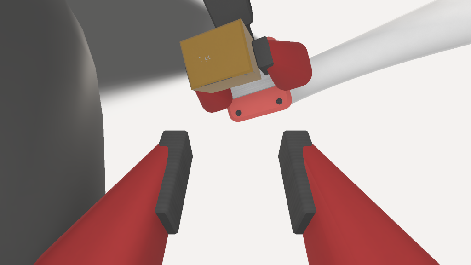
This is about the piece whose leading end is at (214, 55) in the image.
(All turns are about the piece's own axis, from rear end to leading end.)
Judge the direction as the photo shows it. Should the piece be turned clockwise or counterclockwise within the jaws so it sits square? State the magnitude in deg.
counterclockwise, 2.1°

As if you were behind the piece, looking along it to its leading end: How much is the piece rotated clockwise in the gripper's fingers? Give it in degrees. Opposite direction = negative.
-2.1
